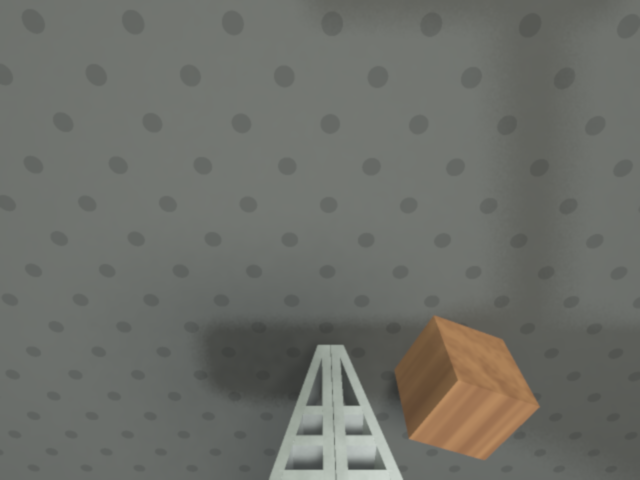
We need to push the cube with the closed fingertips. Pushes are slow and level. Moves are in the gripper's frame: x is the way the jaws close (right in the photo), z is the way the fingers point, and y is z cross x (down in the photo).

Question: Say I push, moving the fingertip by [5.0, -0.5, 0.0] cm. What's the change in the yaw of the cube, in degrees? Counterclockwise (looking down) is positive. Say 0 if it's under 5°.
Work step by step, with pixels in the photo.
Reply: The push goes from [330, 357] to [482, 346].
In the photo, it goes mostly right.
The center of mass is at [458, 386]. Projected to the push's height, it's at [453, 372].
The push's line passes above the center of mass.
Pushing right, above the center of mass, turns it clockwise.
Answer: -42

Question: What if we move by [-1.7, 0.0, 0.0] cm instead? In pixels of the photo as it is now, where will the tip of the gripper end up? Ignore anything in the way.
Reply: [280, 357]

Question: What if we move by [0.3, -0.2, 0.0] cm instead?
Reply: [339, 352]

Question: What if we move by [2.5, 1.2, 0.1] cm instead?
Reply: [400, 381]
